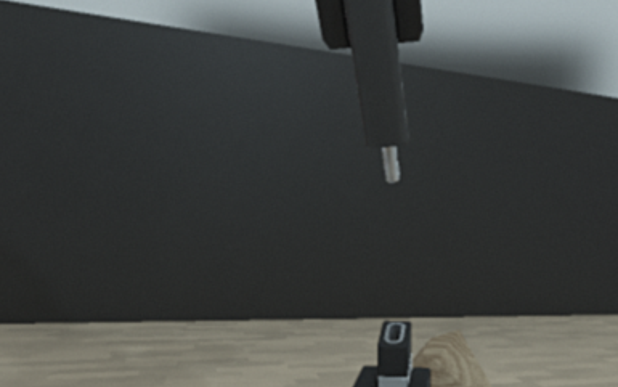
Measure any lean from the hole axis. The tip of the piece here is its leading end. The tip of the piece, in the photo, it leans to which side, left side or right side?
right

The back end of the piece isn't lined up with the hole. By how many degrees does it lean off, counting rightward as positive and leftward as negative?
-7.1°
